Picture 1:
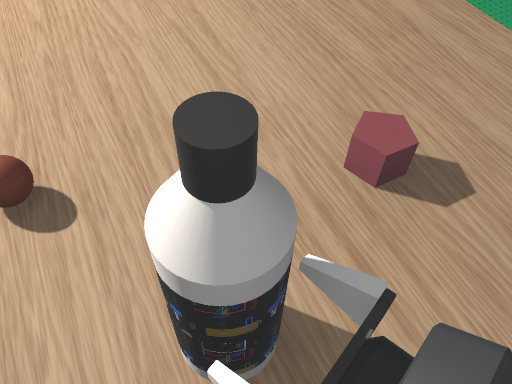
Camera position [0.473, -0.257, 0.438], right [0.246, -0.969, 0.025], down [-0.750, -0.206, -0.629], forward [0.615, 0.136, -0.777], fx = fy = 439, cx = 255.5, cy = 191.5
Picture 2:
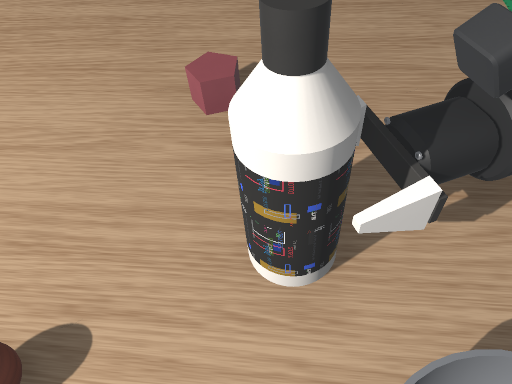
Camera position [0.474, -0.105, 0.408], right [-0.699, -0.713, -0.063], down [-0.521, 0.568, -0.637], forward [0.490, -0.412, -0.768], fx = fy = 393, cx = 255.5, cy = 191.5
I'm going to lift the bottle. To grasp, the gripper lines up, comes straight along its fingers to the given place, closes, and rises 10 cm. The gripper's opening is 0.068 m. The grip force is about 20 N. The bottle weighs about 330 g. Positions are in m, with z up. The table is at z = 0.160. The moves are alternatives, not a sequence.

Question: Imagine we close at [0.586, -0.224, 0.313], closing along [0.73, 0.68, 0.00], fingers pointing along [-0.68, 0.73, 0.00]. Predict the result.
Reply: It slips out as the fingers close.

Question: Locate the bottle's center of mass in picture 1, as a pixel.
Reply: [225, 276]

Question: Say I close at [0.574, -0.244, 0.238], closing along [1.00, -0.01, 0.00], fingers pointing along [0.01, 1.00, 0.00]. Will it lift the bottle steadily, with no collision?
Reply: No
